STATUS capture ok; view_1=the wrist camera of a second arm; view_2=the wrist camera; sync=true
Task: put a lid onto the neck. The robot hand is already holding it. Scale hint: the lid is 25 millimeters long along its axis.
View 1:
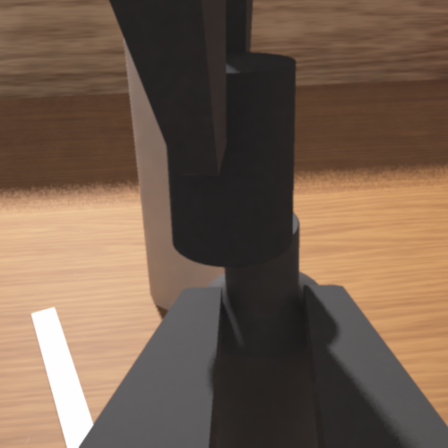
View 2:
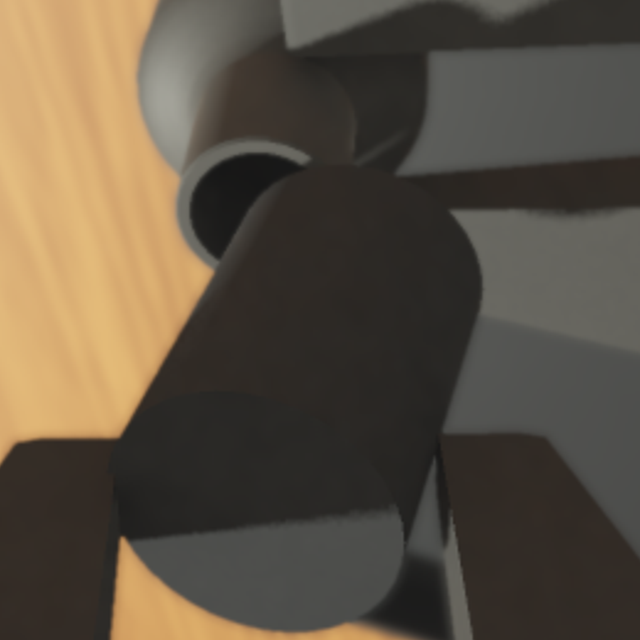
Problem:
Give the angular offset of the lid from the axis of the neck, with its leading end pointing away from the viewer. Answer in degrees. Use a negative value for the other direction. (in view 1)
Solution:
-11
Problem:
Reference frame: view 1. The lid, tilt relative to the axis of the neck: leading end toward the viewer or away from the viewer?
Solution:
toward
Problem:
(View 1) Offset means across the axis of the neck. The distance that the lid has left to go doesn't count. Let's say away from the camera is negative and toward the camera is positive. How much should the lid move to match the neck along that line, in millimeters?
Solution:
-6.1 mm
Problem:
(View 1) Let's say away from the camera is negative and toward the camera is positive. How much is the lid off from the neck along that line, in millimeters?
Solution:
+6.1 mm
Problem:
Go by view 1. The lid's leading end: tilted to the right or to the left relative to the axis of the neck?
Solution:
left
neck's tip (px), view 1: (260, 222)
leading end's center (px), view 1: (232, 239)
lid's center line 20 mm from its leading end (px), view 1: (229, 99)
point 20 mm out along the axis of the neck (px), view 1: (256, 101)
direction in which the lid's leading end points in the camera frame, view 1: [0.02, 0.93, 0.36]
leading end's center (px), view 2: (358, 272)
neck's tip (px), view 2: (260, 215)
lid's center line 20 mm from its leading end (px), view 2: (276, 460)
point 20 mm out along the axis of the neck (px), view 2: (230, 399)
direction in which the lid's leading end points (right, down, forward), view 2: [0.30, -0.48, 0.82]
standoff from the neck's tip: 1.8 mm
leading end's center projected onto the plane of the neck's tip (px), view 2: (359, 257)
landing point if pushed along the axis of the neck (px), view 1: (233, 249)
